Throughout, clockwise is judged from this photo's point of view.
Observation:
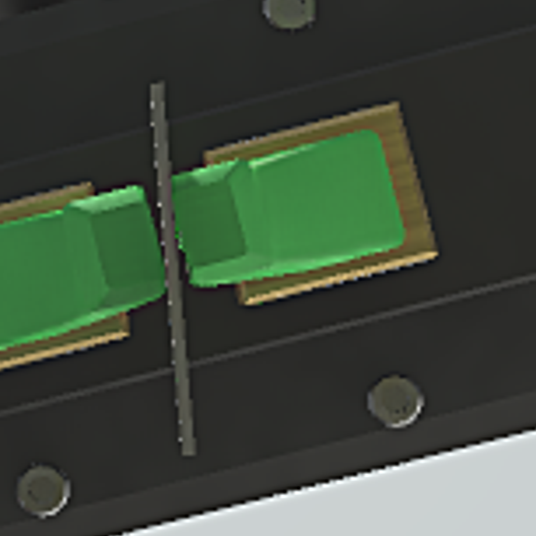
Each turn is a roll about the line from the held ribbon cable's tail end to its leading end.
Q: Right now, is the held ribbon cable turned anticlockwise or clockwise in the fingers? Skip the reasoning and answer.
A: Clockwise
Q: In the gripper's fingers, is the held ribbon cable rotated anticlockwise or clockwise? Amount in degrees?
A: Clockwise, 10°
